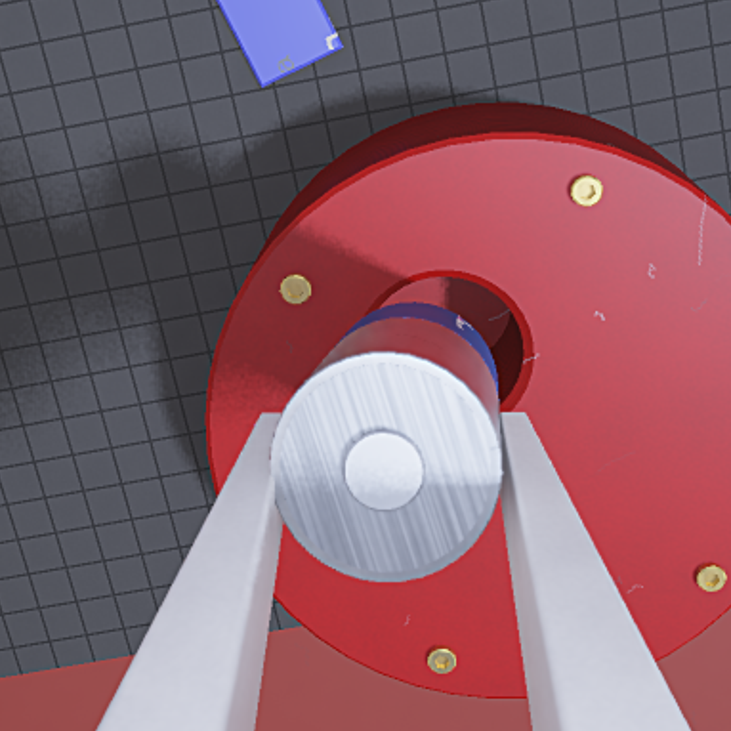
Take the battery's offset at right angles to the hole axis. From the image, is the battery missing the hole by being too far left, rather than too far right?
Yes
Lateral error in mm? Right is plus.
-5 mm
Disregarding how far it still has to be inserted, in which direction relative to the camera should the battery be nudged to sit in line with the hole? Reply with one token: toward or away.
away
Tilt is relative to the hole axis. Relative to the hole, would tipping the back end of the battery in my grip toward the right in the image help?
Yes
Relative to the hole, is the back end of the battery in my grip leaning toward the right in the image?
No
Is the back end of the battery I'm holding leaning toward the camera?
Yes.
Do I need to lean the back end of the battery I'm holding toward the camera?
No.
